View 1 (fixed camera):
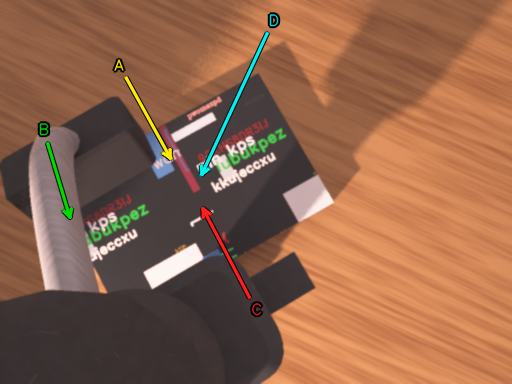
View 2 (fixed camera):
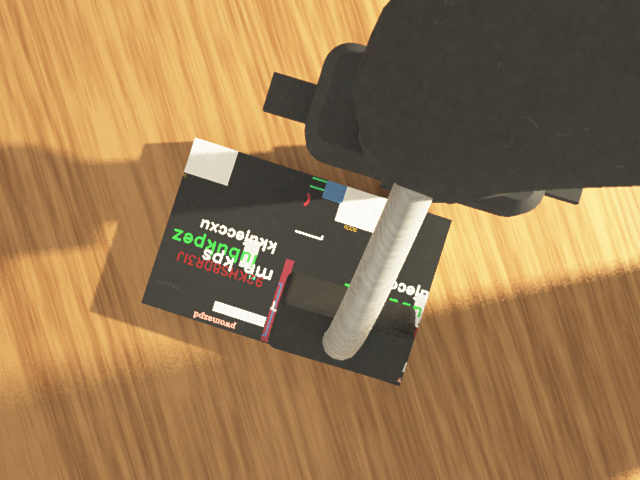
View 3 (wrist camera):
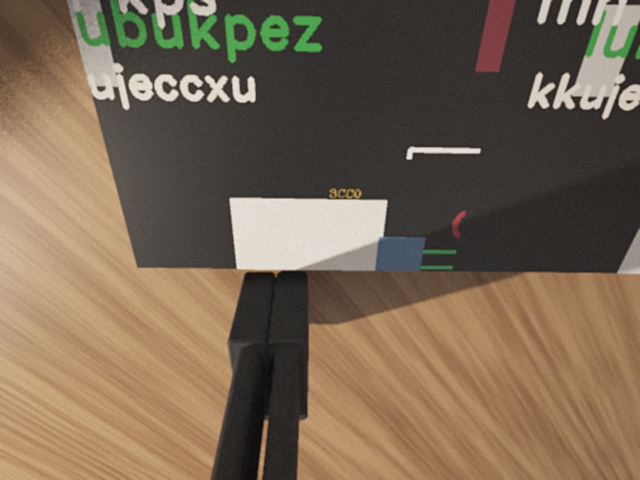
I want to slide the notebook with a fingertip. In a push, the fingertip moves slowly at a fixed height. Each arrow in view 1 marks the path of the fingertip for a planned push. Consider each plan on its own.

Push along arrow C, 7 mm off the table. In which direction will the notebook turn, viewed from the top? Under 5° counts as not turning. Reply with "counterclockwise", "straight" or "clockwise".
straight

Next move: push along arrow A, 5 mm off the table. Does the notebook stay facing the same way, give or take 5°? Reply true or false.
true
